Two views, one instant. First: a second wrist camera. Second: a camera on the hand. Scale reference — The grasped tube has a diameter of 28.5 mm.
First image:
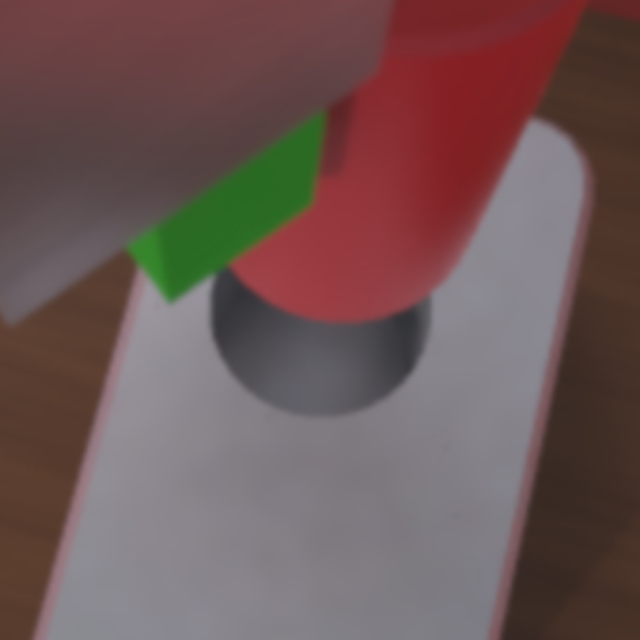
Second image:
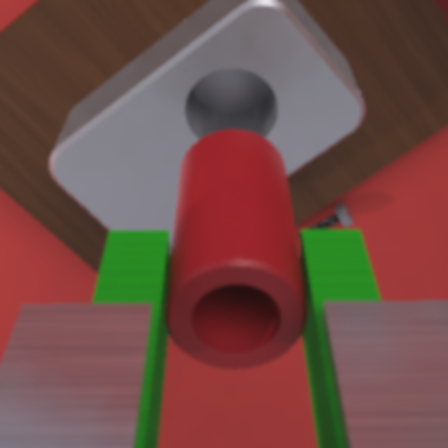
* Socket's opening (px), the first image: (320, 308)
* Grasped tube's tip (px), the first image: (342, 189)
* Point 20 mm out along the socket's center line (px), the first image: (331, 251)
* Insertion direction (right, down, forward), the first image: [0.02, 0.18, 0.98]
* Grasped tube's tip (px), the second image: (233, 175)
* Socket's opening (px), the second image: (231, 110)
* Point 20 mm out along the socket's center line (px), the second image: (232, 143)
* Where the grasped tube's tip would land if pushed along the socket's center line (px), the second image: (231, 110)
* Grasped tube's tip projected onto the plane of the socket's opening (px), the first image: (319, 308)

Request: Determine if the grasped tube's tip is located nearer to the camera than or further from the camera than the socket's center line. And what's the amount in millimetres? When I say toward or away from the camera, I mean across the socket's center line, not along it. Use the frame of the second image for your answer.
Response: 0 mm

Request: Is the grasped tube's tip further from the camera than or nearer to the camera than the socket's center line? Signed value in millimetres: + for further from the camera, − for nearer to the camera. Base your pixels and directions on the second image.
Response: 0
